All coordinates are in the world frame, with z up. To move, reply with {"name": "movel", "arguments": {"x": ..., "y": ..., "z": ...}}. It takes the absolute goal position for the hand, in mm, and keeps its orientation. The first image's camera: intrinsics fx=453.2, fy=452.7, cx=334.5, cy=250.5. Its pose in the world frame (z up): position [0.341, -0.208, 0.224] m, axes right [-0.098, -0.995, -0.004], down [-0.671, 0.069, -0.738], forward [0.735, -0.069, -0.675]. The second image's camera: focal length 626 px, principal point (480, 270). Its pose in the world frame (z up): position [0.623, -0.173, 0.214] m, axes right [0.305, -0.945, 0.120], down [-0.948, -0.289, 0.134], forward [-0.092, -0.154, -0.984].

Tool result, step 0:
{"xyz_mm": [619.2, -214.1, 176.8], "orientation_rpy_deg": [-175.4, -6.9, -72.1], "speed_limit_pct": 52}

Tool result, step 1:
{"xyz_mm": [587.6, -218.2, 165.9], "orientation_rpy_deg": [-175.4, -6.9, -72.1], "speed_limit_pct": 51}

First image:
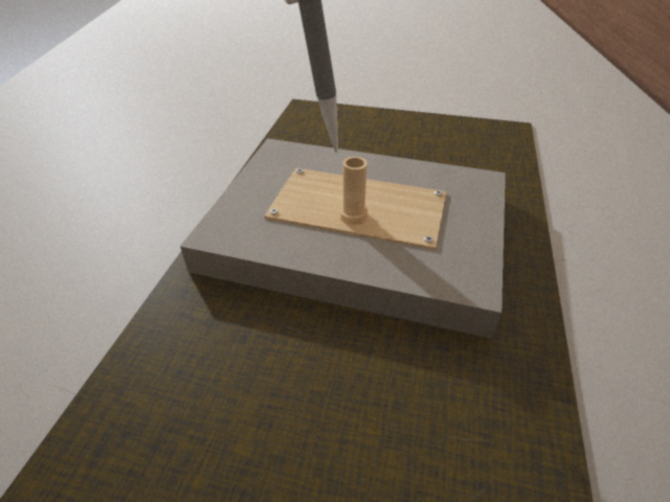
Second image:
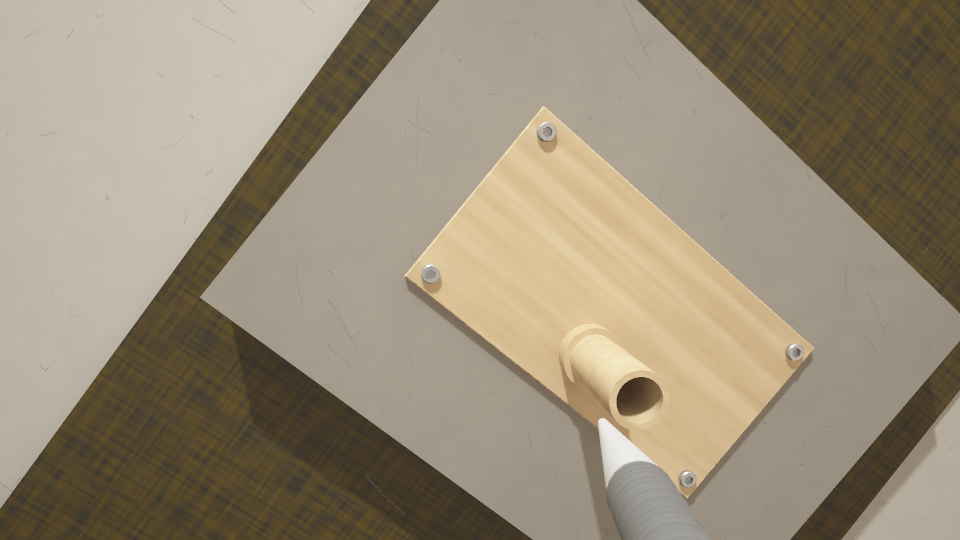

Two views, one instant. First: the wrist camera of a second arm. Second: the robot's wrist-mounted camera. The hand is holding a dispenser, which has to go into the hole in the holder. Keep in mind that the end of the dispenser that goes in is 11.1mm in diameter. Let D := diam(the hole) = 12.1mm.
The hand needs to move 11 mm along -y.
{"name": "movel", "arguments": {"x": 587.6, "y": -229.2, "z": 165.9}}
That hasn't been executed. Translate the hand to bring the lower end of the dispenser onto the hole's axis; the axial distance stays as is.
{"name": "movel", "arguments": {"x": 592.4, "y": -230.5, "z": 165.9}}
